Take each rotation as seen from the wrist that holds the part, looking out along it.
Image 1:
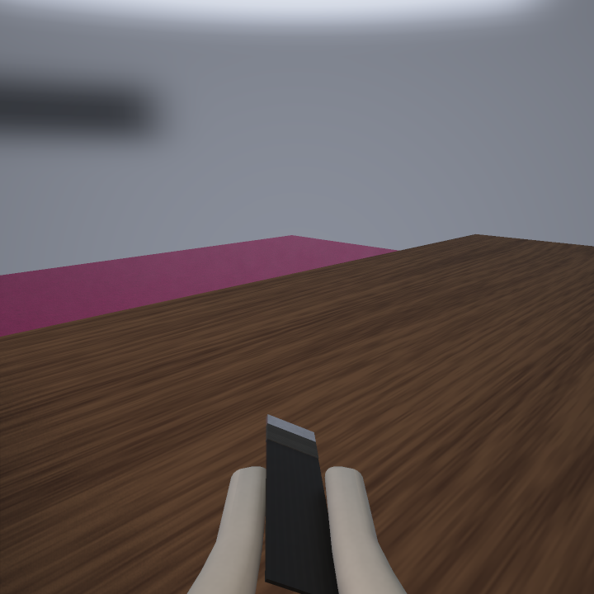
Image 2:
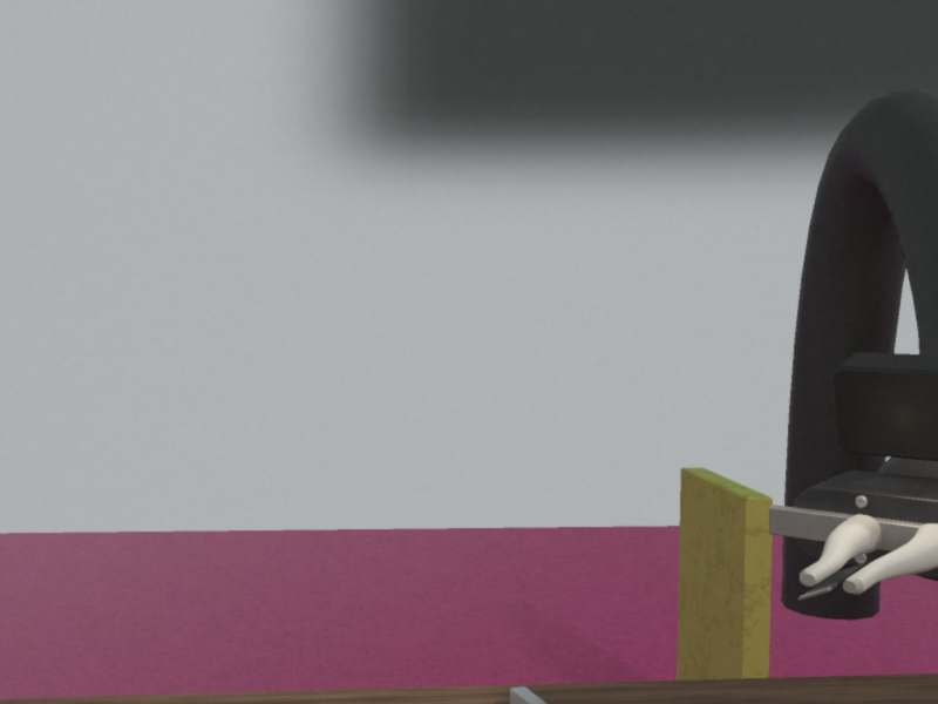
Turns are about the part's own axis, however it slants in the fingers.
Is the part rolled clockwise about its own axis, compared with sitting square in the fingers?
Yes
